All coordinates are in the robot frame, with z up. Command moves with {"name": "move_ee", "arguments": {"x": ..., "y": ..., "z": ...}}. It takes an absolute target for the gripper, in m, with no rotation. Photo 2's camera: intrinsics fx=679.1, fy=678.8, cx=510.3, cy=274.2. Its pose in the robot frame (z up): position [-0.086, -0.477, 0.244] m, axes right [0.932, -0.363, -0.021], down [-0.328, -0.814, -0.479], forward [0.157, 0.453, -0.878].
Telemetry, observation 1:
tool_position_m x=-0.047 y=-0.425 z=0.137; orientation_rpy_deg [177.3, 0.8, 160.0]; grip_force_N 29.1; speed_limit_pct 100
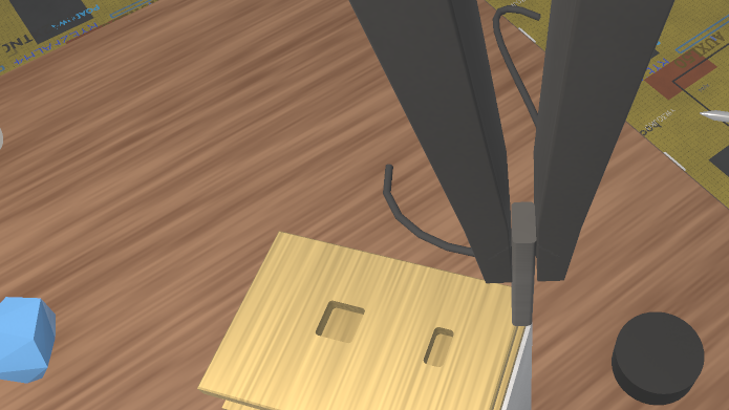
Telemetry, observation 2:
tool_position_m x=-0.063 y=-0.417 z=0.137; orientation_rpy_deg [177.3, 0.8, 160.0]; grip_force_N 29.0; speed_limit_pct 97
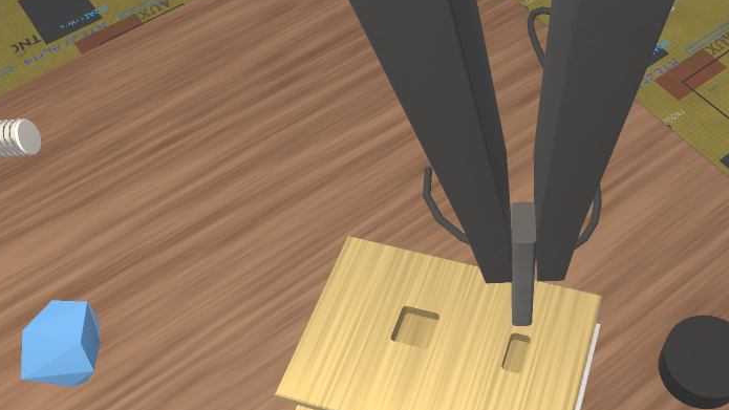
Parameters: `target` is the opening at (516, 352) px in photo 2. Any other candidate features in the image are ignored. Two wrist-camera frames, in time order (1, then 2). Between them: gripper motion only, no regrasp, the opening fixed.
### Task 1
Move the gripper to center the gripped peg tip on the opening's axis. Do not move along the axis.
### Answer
{"name": "move_ee", "arguments": {"x": -0.066, "y": -0.421, "z": 0.137}}
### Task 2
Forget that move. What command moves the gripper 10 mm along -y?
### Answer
{"name": "move_ee", "arguments": {"x": -0.063, "y": -0.427, "z": 0.137}}
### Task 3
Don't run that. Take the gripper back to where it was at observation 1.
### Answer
{"name": "move_ee", "arguments": {"x": -0.047, "y": -0.425, "z": 0.137}}
